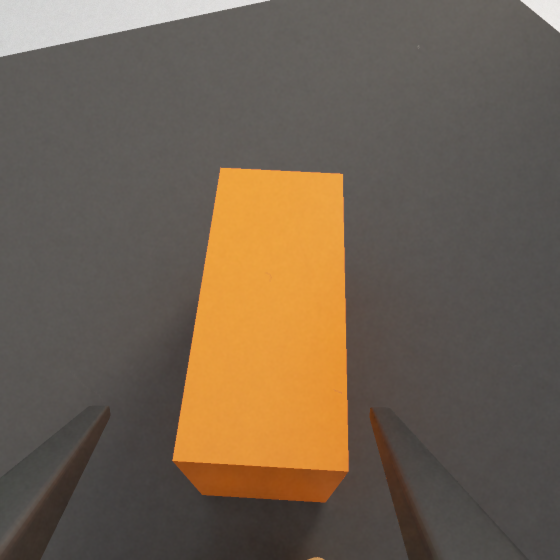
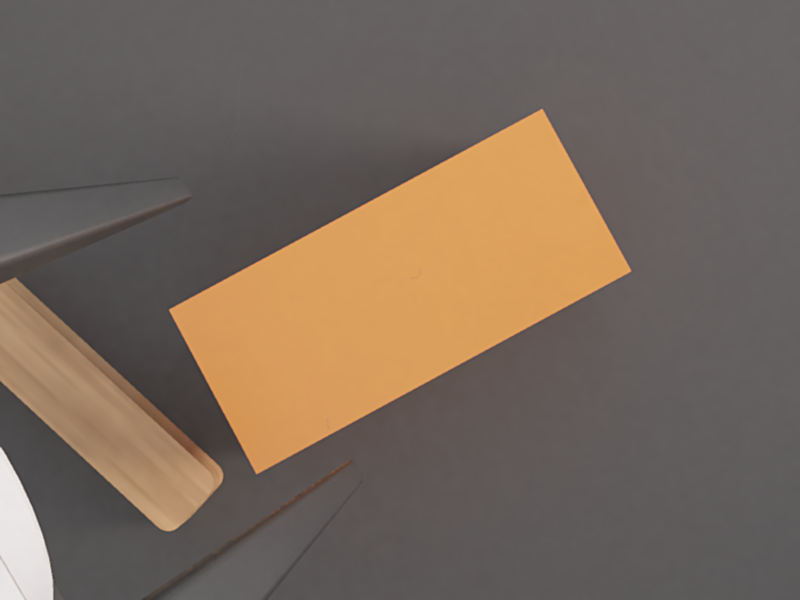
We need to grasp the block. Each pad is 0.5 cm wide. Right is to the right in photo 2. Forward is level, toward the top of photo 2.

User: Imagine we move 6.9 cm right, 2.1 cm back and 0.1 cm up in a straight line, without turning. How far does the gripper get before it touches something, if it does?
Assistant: About 3.4 cm
